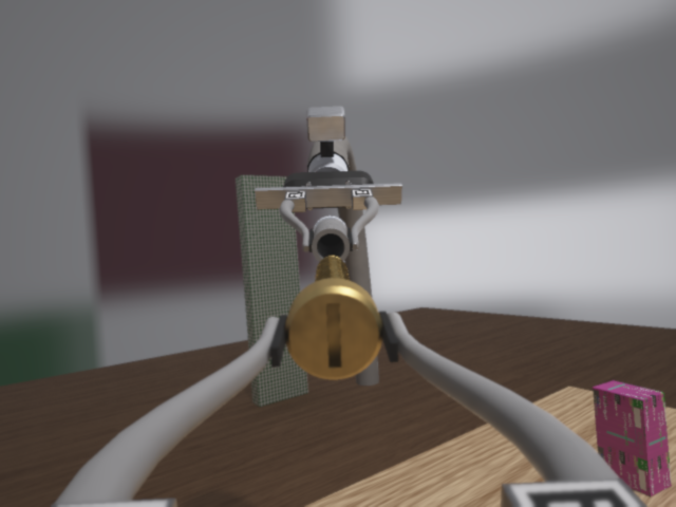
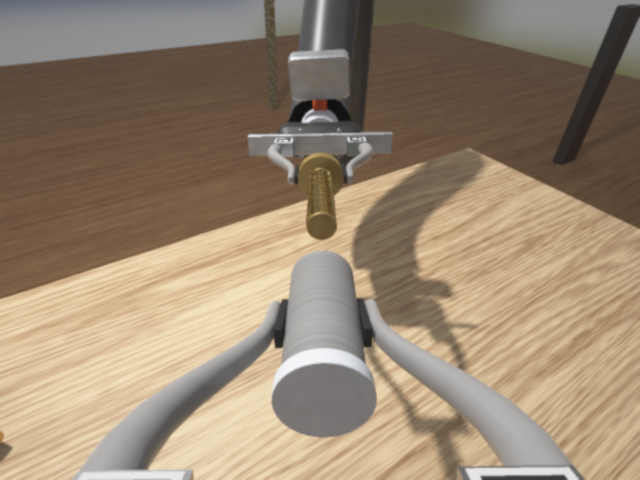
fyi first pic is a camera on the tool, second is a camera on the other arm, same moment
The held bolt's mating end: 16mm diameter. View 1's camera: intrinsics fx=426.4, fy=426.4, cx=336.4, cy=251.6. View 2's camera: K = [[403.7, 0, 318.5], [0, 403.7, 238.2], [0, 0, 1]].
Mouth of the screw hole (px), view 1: [330, 247]
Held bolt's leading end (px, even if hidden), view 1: [331, 270]
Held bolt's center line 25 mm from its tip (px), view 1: [332, 283]
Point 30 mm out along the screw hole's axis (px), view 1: [331, 256]
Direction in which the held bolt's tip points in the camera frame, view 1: [-0.02, -0.19, 0.98]
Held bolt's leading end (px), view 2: [321, 226]
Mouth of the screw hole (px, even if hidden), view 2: [322, 277]
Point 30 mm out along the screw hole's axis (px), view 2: [321, 241]
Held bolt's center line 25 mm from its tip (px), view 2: [321, 207]
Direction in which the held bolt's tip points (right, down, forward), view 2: [0.00, 0.45, -0.89]
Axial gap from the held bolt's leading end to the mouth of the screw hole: 51.7 mm
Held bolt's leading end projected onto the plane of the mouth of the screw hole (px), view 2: [322, 283]
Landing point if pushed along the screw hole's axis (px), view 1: [330, 251]
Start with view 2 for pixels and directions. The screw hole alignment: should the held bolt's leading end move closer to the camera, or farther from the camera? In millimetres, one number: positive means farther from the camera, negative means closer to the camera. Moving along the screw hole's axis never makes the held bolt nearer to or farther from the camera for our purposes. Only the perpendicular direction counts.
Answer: -2.8
